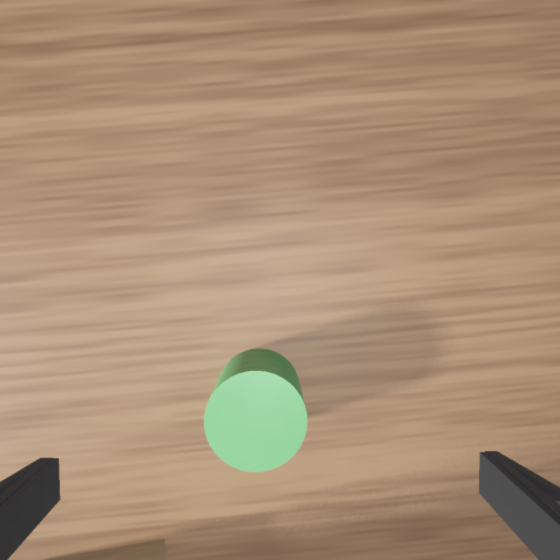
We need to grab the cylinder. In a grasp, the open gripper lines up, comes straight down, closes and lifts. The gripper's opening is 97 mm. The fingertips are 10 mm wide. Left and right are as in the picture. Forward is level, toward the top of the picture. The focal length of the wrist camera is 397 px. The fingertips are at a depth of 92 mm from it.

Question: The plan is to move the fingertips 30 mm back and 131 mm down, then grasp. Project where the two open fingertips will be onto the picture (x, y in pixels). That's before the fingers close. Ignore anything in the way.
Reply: (185, 401) and (356, 400)

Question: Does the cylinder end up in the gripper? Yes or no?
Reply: Yes

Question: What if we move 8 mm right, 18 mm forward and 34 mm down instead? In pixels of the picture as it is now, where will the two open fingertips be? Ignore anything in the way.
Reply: (142, 362) and (448, 360)

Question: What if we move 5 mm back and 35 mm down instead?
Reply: (119, 431) and (421, 427)
